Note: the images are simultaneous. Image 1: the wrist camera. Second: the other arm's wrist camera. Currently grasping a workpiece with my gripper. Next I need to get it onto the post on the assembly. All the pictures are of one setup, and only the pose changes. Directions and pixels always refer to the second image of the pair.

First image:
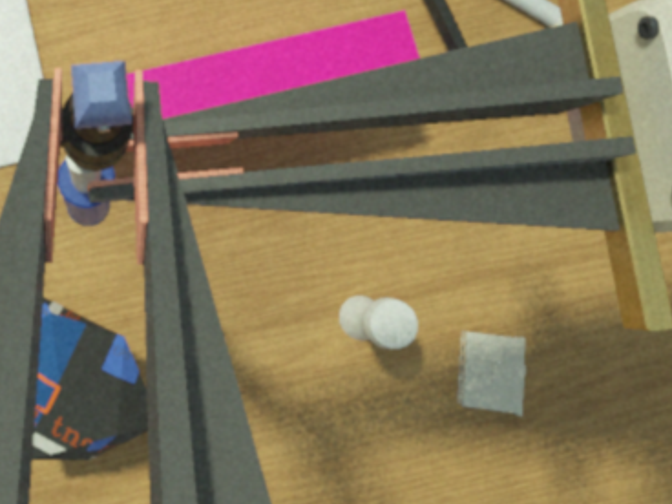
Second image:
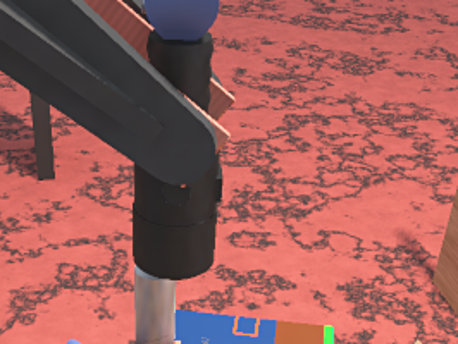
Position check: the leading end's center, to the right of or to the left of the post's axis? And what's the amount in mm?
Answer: Right, 3 mm
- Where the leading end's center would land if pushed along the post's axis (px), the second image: x=173, y=276
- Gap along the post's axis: 3 mm

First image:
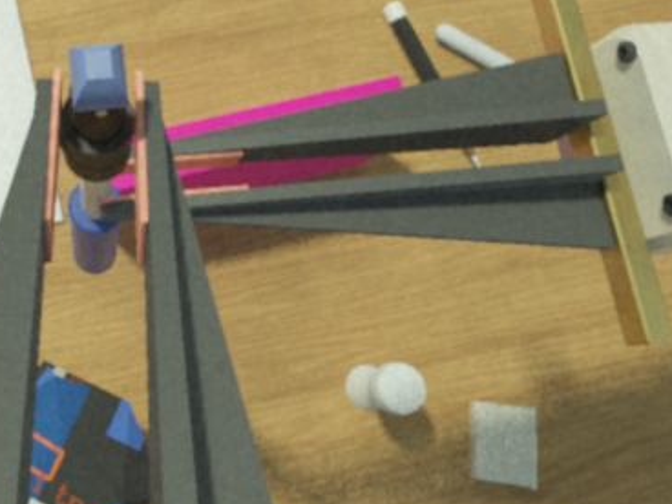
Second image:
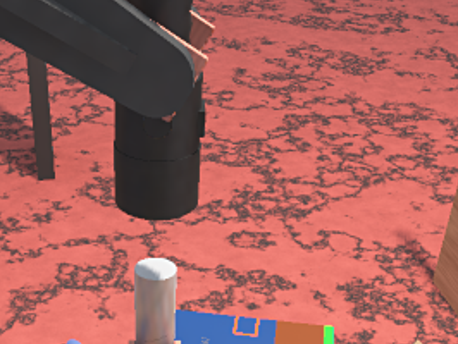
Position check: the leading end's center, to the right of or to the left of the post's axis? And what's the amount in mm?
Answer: 0 mm
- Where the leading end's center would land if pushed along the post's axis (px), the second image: x=155, y=268
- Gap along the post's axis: 12 mm

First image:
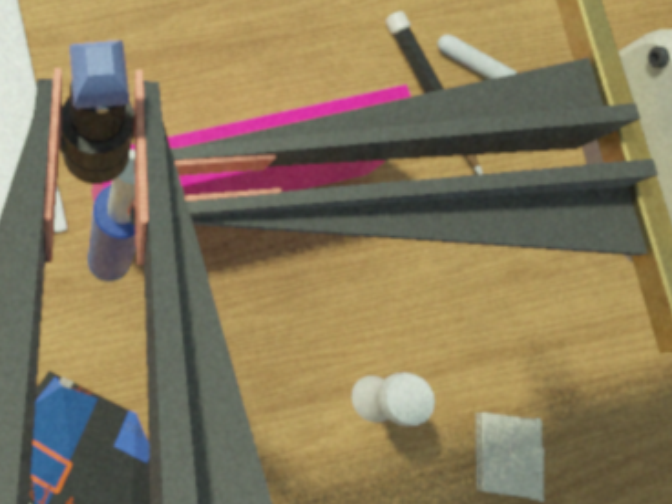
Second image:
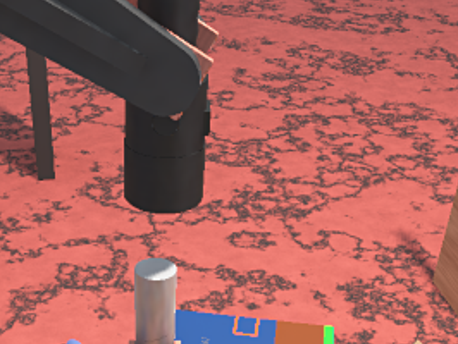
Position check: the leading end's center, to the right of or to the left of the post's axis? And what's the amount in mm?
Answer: Right, 1 mm
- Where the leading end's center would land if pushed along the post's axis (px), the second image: x=162, y=246
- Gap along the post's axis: 9 mm

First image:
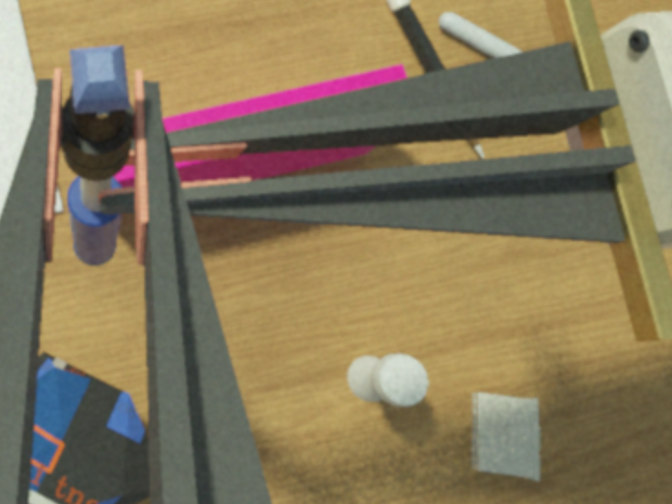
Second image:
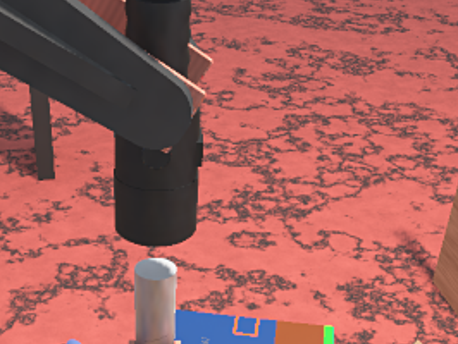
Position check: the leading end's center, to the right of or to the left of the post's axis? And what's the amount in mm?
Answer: 0 mm
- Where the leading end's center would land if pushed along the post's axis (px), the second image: x=155, y=268
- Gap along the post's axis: 7 mm

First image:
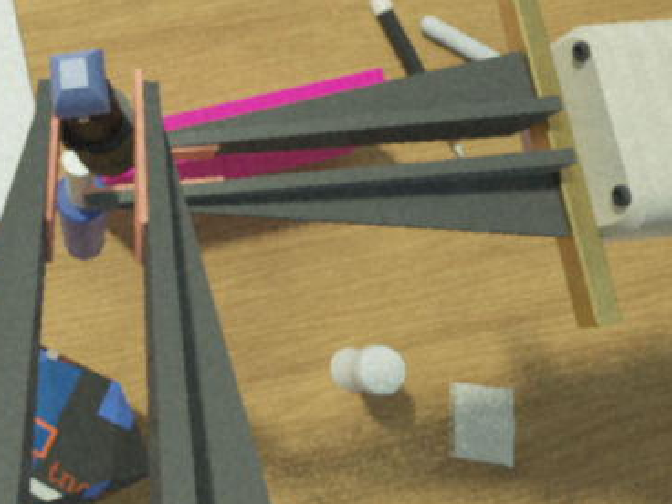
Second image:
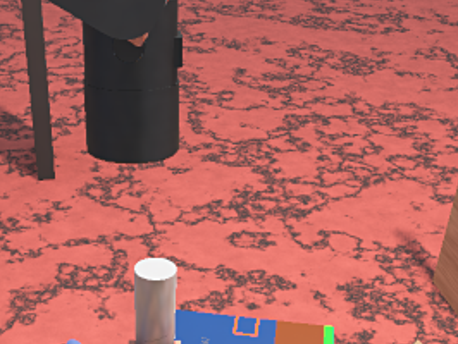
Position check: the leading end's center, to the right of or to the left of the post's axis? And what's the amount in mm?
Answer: Left, 3 mm
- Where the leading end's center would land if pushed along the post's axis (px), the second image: x=133, y=287
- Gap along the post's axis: 22 mm
